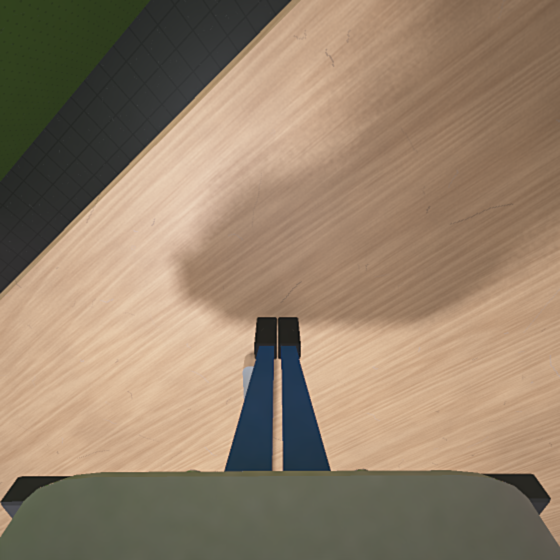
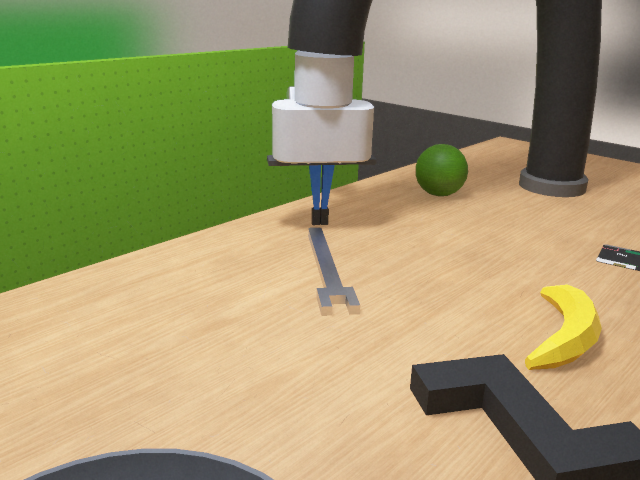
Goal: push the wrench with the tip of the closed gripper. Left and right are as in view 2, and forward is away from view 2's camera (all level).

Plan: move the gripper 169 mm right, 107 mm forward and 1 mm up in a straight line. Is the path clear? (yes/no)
no
